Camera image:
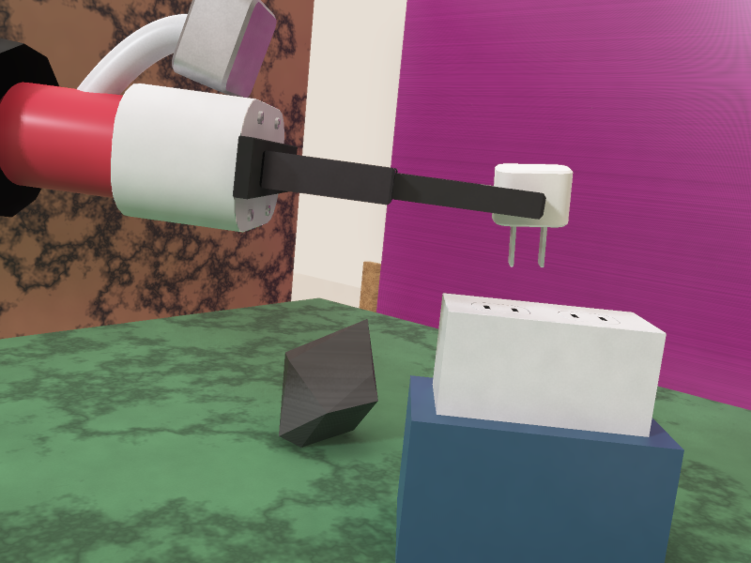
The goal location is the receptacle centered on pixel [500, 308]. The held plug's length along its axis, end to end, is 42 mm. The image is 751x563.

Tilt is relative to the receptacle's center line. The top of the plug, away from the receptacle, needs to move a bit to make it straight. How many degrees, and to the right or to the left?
3° to the right

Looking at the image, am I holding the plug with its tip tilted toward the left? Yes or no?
No

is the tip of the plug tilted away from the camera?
yes

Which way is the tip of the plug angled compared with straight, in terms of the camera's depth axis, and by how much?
Away from the camera, 10°

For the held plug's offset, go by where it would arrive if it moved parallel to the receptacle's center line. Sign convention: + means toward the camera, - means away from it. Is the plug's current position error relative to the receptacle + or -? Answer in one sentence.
The error is +.

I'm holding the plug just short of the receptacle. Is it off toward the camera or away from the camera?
It's off toward the camera.

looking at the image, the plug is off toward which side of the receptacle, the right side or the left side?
the right side

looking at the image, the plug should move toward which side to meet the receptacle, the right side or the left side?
the left side
